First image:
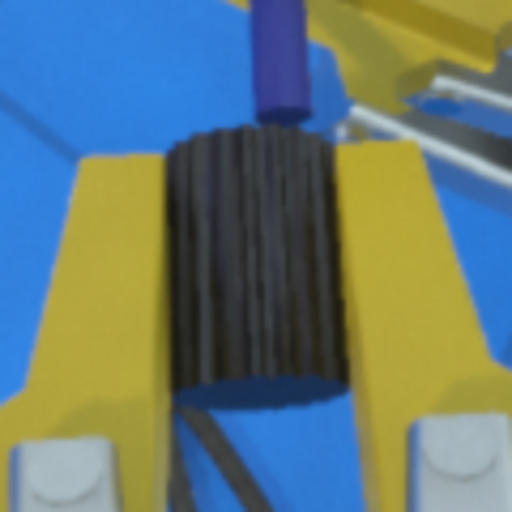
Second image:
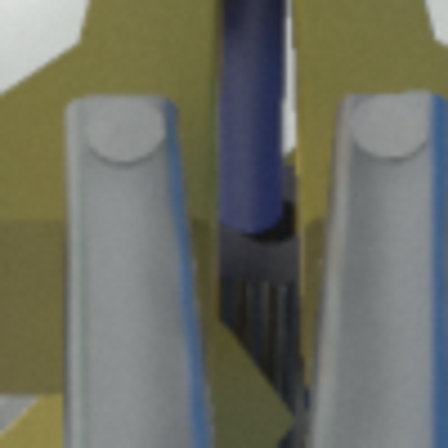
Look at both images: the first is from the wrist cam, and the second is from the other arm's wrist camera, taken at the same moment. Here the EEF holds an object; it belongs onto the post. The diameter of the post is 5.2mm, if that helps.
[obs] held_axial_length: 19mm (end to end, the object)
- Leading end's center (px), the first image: (250, 152)
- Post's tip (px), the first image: (283, 117)
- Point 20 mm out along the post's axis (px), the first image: (297, 361)
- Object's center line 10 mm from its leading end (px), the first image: (255, 272)
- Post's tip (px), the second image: (249, 208)
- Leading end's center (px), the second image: (269, 219)
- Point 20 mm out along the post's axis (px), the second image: (244, 431)
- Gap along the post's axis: 0.29 cm
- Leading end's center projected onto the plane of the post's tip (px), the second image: (270, 186)
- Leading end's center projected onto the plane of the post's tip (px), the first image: (248, 119)

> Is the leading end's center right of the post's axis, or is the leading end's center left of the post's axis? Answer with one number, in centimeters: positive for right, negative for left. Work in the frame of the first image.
-0.30

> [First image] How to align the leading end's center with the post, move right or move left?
Right

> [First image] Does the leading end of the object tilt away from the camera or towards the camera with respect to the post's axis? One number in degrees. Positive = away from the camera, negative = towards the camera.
0

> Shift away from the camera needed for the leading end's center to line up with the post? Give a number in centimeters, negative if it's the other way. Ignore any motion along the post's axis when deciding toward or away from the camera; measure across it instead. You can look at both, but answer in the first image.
0.00
